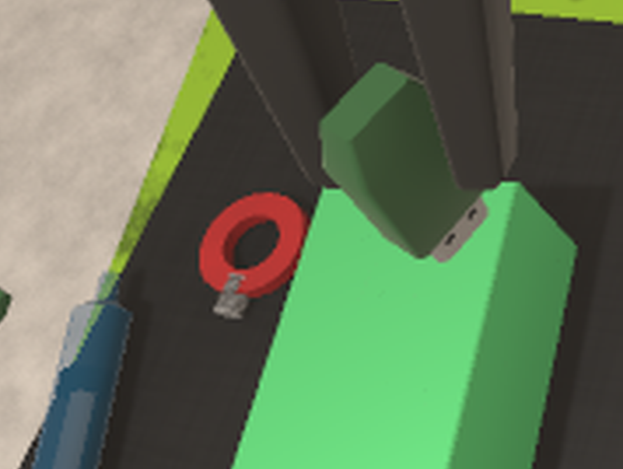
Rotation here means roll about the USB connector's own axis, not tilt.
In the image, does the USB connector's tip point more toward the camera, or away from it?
Away

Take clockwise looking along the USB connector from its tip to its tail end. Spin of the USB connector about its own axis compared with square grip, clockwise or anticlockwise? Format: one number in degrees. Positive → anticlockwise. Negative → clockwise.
30
